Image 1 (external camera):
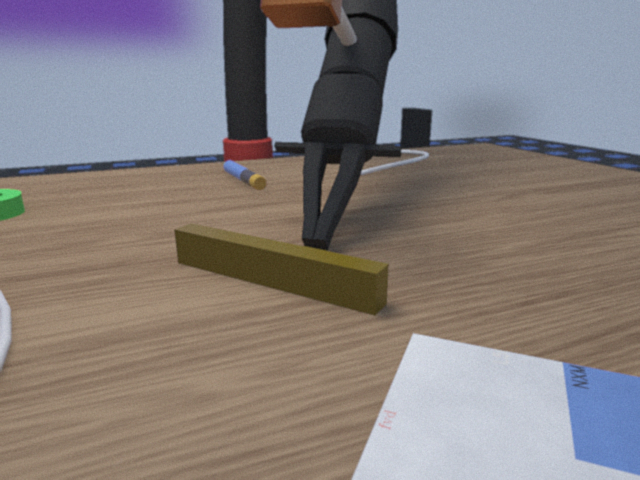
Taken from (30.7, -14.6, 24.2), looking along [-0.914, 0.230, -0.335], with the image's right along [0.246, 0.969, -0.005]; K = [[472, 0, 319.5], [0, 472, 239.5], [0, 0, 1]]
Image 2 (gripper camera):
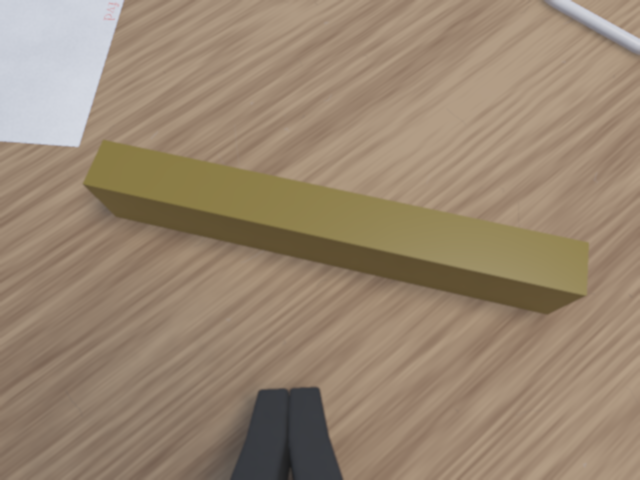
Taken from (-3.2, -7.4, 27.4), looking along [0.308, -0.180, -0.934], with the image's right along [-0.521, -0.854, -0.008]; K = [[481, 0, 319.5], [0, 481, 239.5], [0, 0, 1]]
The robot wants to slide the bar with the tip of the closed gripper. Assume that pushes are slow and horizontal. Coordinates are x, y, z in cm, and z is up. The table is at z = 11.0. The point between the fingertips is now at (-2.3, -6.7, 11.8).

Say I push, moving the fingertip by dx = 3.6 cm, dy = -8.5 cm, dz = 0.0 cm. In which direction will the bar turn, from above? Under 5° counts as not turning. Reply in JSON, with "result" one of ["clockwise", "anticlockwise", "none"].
{"result": "anticlockwise"}
